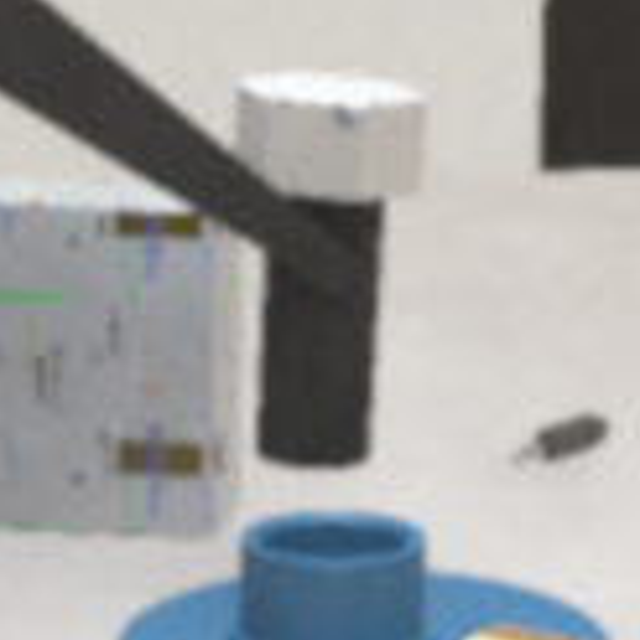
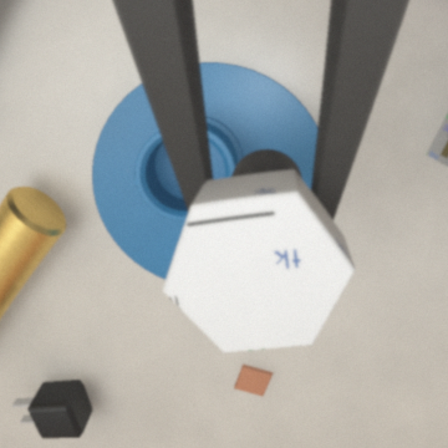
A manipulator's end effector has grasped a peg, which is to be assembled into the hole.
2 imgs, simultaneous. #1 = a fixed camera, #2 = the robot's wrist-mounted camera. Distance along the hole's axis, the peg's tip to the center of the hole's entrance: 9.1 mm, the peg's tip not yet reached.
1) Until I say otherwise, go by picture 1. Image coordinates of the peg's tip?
(312, 454)
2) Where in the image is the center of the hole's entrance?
(334, 535)
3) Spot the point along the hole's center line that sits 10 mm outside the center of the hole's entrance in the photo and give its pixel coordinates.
(334, 487)
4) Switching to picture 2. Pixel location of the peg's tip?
(266, 182)
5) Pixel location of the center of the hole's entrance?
(184, 174)
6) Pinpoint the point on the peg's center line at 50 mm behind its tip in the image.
(261, 231)
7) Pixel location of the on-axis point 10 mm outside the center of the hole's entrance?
(179, 179)
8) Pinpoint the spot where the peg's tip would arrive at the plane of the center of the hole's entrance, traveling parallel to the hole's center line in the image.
(266, 177)
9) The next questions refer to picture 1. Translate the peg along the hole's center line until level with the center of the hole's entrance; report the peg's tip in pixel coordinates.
(312, 495)
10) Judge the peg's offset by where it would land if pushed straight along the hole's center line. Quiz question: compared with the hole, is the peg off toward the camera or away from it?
Away from it
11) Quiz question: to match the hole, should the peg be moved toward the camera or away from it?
Toward it
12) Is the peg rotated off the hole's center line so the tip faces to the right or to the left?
Left
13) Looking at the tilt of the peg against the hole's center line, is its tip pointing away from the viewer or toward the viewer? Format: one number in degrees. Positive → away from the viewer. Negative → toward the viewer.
1
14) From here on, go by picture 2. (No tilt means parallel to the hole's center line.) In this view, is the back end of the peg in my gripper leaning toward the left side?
Yes
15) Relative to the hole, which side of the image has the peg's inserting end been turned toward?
Right
